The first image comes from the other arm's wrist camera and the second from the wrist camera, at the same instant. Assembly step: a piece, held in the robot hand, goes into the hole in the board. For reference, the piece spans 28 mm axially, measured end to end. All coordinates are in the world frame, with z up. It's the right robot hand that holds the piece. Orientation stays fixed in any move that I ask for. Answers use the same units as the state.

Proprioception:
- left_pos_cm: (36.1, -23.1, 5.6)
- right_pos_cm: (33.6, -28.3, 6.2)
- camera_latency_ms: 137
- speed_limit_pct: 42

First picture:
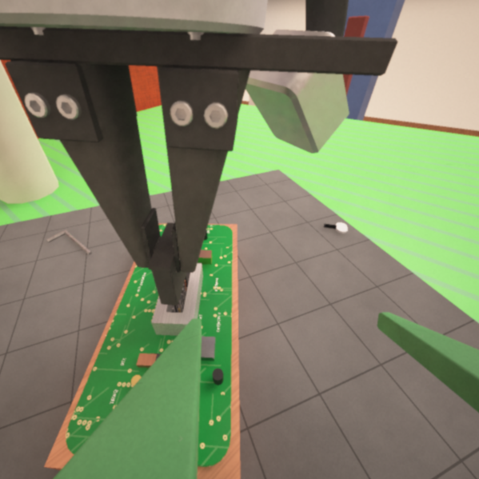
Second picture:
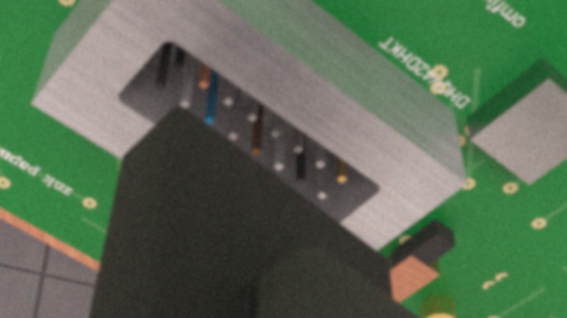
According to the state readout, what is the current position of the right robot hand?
(33.6, -28.3, 6.2)

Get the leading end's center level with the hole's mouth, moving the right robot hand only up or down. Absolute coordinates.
(33.6, -28.3, 5.4)

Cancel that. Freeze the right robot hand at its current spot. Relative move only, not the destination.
(0.0, 0.0, 0.0)
